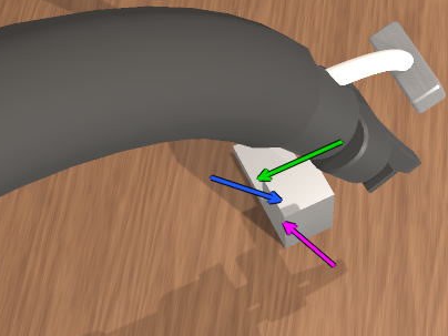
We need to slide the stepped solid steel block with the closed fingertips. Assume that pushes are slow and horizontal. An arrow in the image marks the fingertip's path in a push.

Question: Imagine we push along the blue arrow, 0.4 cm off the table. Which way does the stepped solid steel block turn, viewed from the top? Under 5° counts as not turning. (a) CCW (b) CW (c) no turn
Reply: b
